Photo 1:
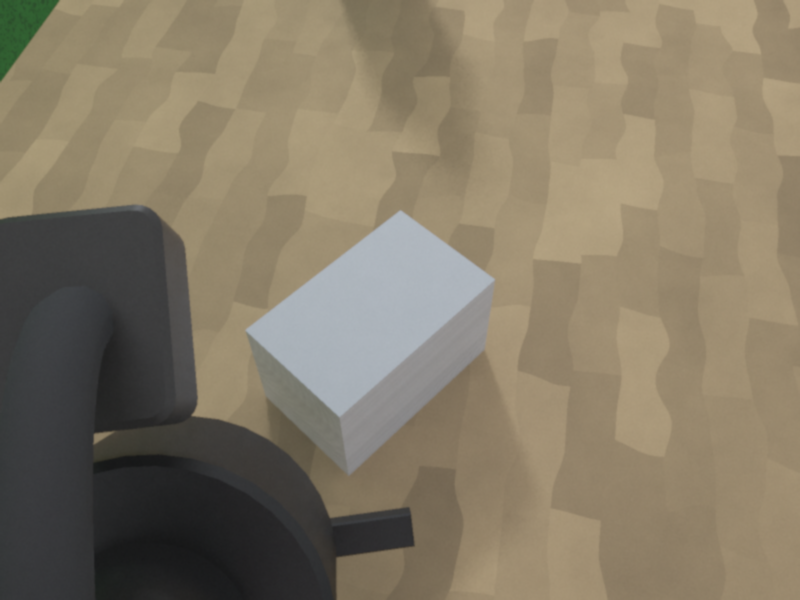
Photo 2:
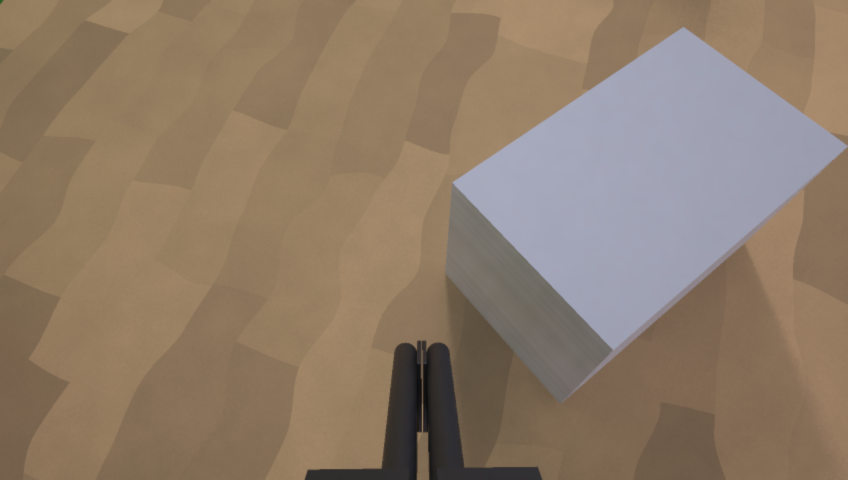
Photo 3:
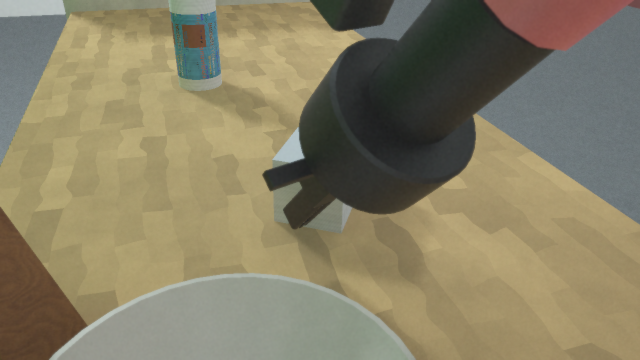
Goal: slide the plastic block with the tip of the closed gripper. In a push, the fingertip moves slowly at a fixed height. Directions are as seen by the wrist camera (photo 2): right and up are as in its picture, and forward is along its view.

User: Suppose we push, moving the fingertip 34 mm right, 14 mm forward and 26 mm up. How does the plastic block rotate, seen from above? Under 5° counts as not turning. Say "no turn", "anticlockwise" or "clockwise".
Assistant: no turn
